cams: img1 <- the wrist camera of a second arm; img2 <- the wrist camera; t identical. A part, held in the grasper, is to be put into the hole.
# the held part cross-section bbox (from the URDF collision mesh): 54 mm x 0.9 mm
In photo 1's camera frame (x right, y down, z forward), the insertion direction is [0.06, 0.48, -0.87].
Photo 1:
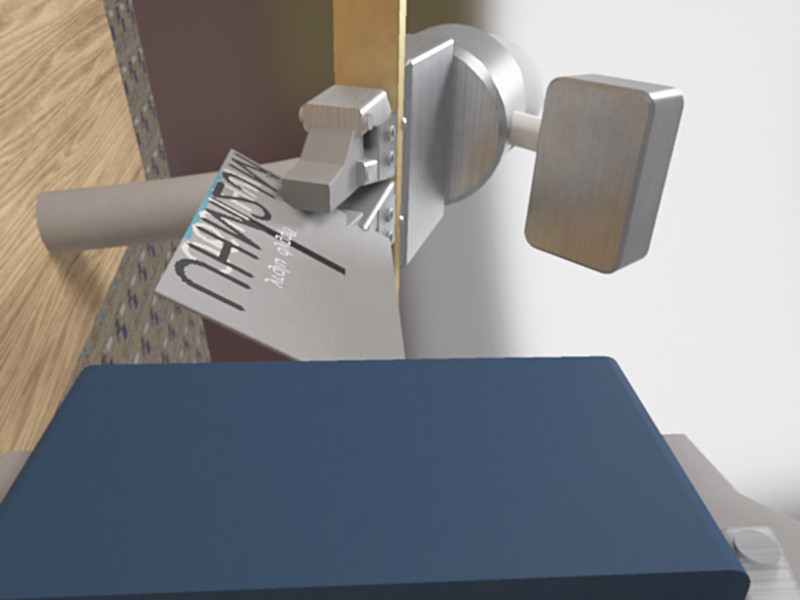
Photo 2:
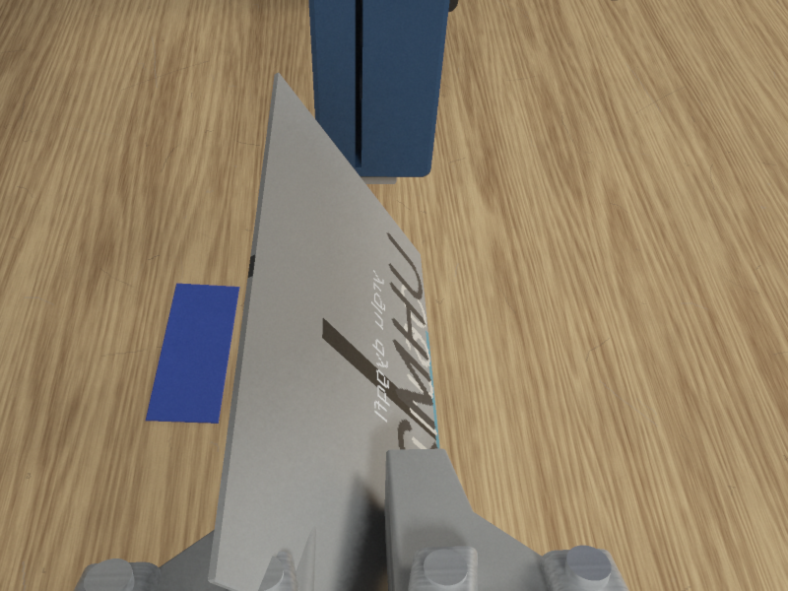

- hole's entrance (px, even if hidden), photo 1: (320, 461)
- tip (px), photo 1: (290, 357)
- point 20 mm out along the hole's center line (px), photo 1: (325, 382)
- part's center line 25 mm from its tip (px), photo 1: (299, 294)
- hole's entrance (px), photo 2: (358, 70)
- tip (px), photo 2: (357, 176)
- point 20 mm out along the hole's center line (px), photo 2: (359, 122)
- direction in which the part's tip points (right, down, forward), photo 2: [-0.05, -0.76, 0.65]
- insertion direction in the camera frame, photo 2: [-0.05, -0.76, 0.65]
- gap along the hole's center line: 0.0288 m
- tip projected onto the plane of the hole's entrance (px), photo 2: (356, 96)
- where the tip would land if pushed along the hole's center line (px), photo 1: (275, 465)
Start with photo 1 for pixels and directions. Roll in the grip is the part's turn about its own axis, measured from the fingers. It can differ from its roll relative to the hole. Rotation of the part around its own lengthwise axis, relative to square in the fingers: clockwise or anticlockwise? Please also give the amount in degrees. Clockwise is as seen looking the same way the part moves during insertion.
32° anticlockwise
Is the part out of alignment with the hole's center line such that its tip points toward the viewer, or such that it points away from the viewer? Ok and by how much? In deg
0°
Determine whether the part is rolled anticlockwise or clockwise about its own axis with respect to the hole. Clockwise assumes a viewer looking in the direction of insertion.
anticlockwise
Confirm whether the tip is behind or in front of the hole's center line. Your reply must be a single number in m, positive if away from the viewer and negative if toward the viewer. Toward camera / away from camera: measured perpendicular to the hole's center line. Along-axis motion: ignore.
0.0014
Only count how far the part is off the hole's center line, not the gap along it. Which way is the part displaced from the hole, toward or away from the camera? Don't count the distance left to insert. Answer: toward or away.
away
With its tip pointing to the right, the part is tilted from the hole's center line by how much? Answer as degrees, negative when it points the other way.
0
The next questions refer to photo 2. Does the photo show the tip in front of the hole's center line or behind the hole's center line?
behind
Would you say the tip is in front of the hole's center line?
no
